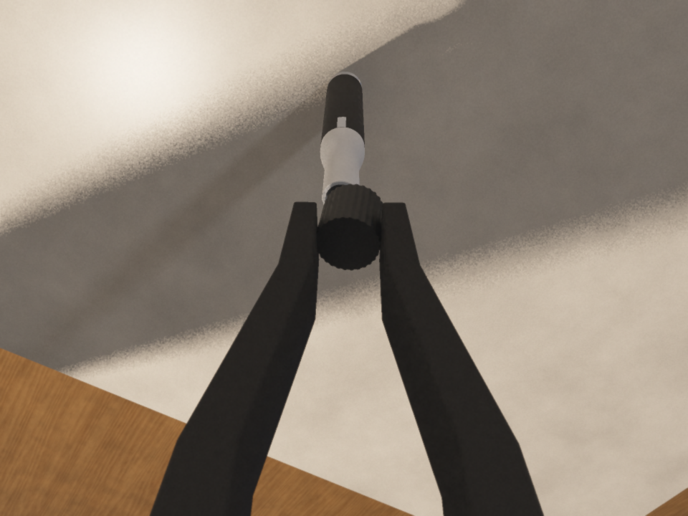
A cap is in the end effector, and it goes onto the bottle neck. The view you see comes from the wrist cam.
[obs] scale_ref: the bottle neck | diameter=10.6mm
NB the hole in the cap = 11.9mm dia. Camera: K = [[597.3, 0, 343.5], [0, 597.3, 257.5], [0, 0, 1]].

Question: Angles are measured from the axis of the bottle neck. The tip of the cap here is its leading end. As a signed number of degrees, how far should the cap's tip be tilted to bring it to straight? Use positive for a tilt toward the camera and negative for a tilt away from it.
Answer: -5°

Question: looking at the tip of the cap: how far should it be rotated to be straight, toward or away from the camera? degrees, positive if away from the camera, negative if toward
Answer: +5°

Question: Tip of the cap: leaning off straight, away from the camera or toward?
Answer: Toward

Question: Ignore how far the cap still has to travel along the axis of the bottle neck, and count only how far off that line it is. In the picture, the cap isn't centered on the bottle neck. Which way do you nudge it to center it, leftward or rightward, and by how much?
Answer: Leftward, 3.6 mm

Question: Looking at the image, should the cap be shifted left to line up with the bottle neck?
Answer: Yes

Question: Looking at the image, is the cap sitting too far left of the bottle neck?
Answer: No

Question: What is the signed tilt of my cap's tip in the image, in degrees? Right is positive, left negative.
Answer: 6°

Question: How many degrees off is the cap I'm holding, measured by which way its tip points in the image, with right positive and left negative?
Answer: 6°

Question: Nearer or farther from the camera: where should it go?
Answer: farther
